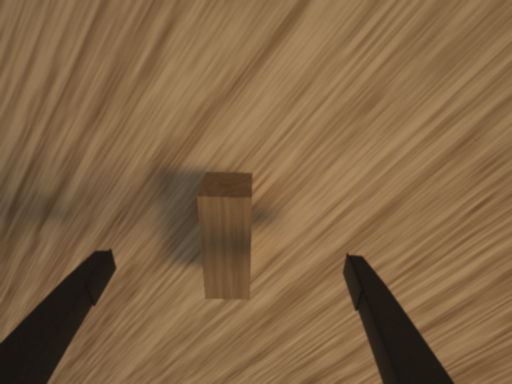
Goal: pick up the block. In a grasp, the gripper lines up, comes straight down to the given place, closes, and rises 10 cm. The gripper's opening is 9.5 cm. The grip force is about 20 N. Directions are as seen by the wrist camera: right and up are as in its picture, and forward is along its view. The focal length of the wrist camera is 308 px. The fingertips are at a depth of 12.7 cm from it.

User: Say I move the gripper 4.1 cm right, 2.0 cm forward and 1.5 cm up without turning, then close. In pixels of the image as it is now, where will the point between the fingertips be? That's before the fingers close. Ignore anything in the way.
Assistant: (318, 220)

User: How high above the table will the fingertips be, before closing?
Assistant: 0.5 cm

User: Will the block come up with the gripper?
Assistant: No.

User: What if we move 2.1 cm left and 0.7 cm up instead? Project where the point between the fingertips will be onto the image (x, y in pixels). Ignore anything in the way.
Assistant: (179, 243)

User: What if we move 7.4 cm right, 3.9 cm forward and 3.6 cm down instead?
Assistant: (372, 312)

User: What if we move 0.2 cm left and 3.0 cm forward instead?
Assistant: (231, 247)

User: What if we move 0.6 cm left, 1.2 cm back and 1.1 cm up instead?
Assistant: (211, 239)

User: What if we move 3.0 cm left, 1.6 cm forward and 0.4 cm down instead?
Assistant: (168, 261)

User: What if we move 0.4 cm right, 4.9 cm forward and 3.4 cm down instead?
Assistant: (244, 300)
